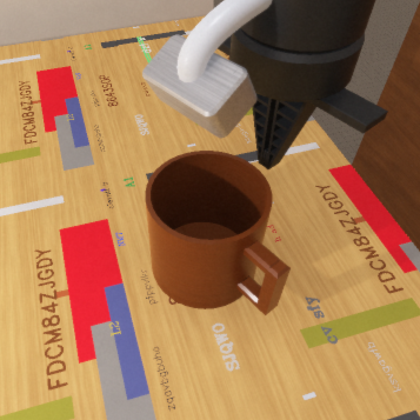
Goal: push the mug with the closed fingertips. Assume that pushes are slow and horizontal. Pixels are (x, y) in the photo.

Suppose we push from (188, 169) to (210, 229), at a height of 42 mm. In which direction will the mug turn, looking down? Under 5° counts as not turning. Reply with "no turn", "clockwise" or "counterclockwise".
no turn
